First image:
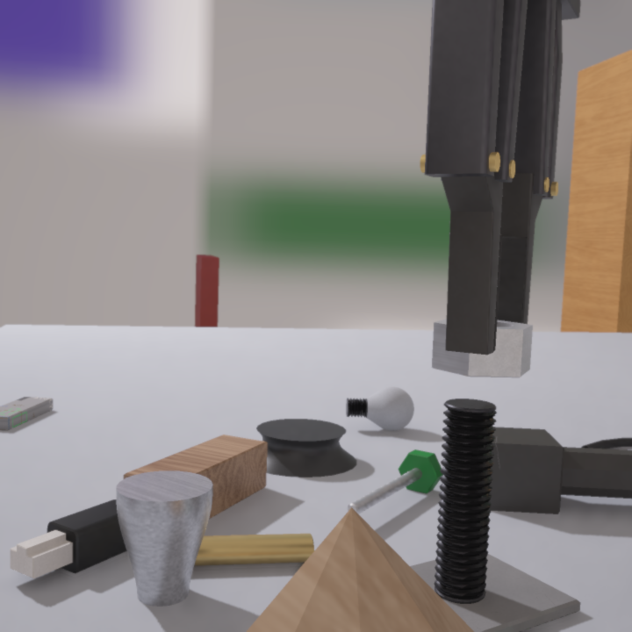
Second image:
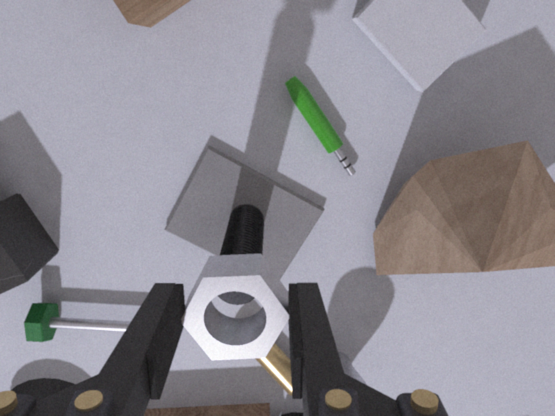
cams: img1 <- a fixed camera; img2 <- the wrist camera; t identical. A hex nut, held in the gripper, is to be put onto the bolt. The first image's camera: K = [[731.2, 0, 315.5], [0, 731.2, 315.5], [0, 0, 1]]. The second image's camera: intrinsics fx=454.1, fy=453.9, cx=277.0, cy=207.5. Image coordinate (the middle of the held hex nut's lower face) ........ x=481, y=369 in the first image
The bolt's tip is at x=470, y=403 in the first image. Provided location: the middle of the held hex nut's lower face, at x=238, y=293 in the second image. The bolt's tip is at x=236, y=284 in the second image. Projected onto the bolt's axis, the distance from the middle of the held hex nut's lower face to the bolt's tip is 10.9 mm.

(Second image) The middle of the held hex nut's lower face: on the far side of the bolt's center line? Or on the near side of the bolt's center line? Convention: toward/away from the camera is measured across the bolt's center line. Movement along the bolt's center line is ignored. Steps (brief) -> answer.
The second image: leading end at x=238, y=293, bolt at x=236, y=284
The first image: leading end at x=481, y=369, bolt at x=470, y=403
Let g be the gap along the axis, d the offset away from the second image's camera, and s the offset to the right in the second image
s ≈ 1.0 mm
In the second image it looks 2.5 mm out along the axis: 0.48 g + 0.87 d - 0.01 s = 2.5
In the first image it looks 10.2 mm out along the axis: 0.98 g + 0.09 d - 0.18 s = 10.2
Solving: g = 10.9 mm, d = -3.1 mm
Final answer: Near side

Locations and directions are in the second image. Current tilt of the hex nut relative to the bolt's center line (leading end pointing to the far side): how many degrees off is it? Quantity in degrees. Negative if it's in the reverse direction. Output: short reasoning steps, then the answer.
Leading end at x=238, y=293
10 mm back along its center line: x=236, y=311
If it were straight, that would be at x=235, y=311
The difference has a component of 0.0 px to the near side
At about 3.15 px/mm, that's 0.0 / 3.15 = 0.0 mm
Its back end leans asin(0.0 / 10) = 0° that way
Final answer: 0
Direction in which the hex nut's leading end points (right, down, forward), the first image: [-0.03, 0.99, 0.10]
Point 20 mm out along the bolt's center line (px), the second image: x=231, y=319
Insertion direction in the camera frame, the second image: [-0.01, -0.33, 0.95]
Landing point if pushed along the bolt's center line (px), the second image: x=240, y=276
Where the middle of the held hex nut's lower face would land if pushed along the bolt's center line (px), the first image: x=478, y=405

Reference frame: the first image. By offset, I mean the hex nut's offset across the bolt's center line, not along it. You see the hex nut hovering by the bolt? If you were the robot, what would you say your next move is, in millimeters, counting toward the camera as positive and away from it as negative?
-2.2 mm

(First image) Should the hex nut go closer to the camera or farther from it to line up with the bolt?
Farther
